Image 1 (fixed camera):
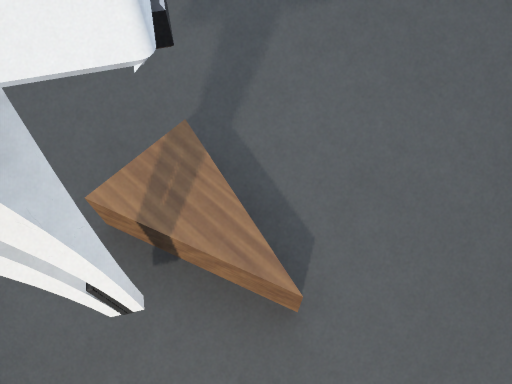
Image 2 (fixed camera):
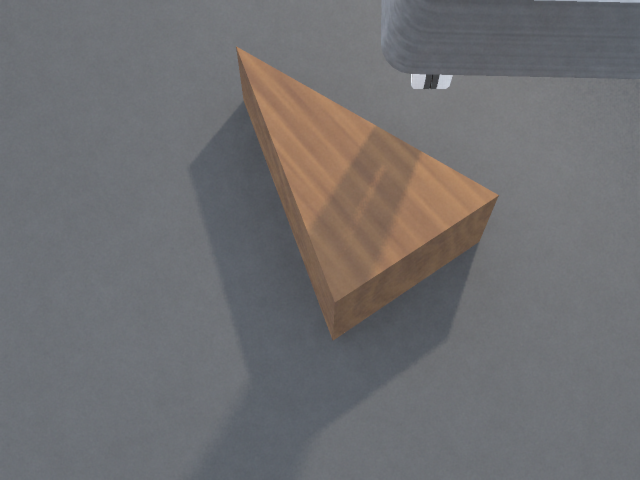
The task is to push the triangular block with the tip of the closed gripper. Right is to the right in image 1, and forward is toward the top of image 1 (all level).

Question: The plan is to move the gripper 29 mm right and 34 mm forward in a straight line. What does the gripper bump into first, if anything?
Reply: The triangular block
